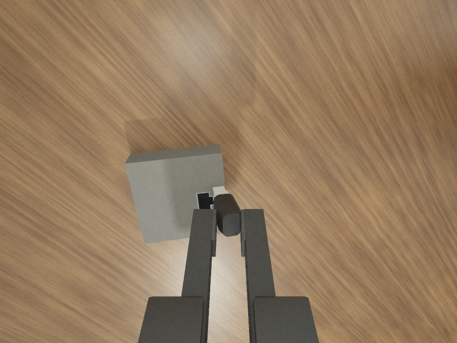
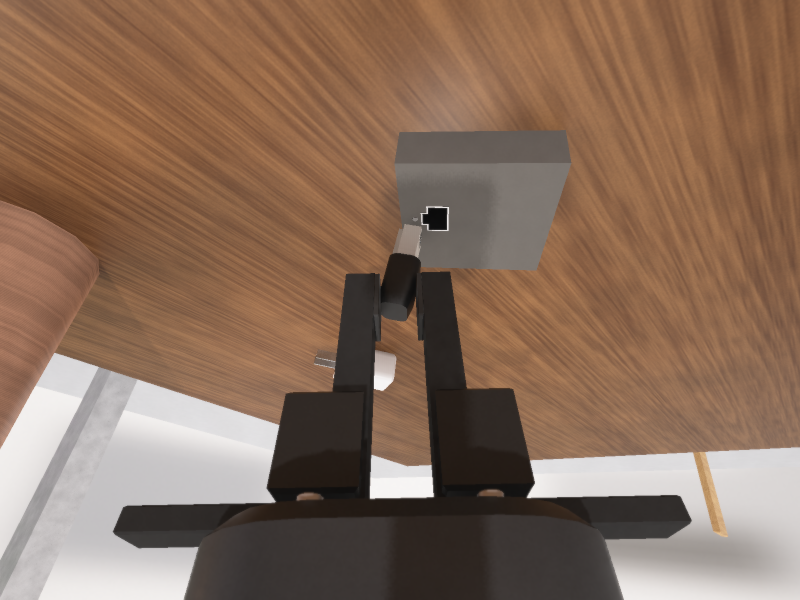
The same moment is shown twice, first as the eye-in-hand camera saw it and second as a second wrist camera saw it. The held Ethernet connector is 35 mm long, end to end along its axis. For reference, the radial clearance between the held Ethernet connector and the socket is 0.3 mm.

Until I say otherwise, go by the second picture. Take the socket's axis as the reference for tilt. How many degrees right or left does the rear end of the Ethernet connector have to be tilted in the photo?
6° right.
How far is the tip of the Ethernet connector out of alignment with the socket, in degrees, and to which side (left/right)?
6 degrees, right
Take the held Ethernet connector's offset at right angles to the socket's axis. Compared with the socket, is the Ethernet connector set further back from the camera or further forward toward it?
Further back
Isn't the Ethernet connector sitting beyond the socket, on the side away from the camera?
Yes
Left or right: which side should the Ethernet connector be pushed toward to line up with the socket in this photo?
right
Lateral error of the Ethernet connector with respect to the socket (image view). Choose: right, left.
Left
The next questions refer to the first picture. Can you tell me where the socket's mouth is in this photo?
[204, 201]
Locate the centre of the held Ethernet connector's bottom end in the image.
[218, 195]
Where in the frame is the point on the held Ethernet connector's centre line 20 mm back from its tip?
[225, 210]
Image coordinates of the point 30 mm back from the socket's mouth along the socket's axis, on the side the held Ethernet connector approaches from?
[206, 230]
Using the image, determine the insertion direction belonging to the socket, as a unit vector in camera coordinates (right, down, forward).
[-0.12, -0.41, 0.91]
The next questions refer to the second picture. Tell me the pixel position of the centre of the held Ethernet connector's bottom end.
[413, 234]
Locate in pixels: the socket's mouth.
[437, 219]
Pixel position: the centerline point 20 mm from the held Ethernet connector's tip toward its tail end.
[402, 276]
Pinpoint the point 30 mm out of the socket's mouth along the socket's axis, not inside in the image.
[433, 284]
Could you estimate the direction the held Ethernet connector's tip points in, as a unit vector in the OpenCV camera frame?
[0.21, -0.86, 0.47]
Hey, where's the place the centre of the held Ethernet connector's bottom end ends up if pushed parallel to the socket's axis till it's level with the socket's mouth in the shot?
[413, 228]
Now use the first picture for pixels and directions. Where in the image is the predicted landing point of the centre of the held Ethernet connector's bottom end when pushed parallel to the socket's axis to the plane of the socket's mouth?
[218, 192]
